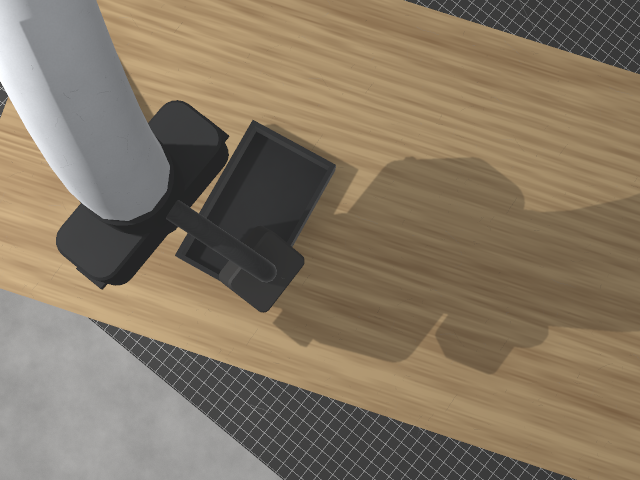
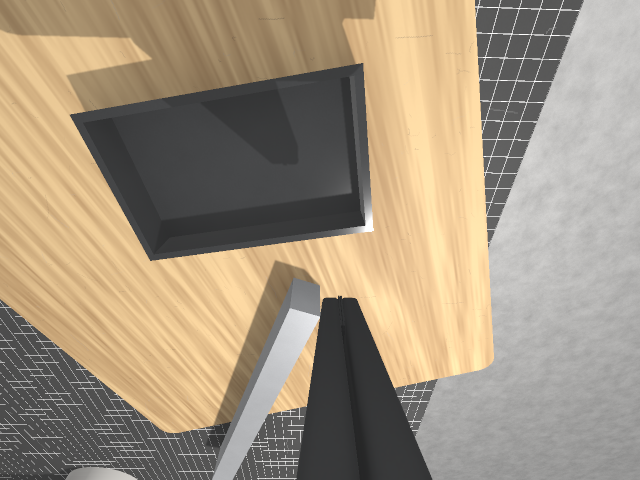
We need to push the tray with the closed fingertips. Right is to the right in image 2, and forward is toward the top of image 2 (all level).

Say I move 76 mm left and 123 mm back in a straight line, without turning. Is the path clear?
Yes
